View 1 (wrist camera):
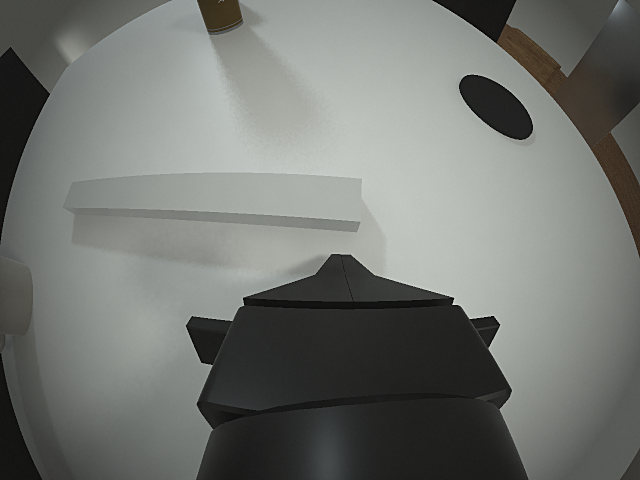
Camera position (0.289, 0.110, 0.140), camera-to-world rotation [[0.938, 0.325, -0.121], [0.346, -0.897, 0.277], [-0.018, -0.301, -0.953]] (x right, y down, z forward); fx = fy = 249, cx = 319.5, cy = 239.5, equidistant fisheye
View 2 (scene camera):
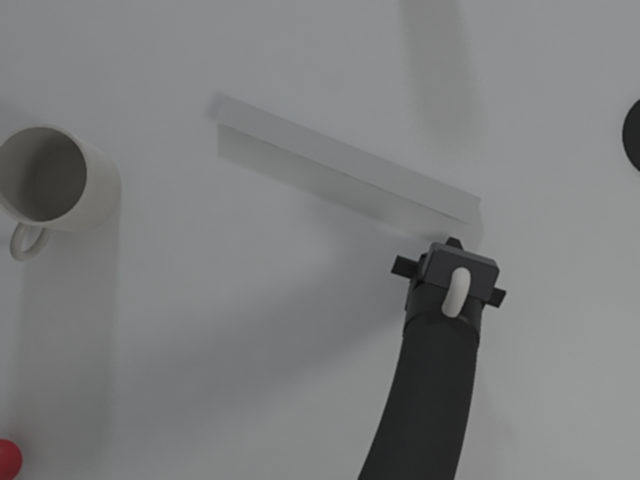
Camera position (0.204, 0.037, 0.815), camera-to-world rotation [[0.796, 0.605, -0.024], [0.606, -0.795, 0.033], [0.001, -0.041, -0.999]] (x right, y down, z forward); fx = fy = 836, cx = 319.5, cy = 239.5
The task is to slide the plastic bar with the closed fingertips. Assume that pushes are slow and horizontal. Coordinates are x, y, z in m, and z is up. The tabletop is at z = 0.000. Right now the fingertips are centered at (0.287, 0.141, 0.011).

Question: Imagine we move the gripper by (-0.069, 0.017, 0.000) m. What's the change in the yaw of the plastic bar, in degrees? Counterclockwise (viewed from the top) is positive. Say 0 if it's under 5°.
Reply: 7

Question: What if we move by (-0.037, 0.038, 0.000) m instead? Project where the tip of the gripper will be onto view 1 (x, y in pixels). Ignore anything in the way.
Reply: (302, 180)
